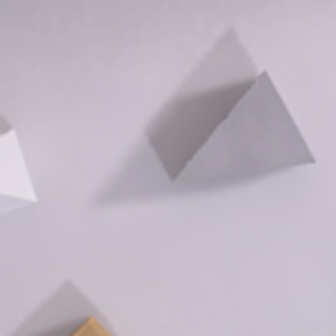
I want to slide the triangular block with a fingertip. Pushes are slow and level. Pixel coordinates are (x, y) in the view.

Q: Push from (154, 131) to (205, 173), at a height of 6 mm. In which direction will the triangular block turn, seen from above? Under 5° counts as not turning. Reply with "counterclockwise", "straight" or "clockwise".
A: counterclockwise

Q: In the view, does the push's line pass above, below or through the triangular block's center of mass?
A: Below it

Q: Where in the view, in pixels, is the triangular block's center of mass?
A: (249, 139)

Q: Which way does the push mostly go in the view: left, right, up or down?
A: right
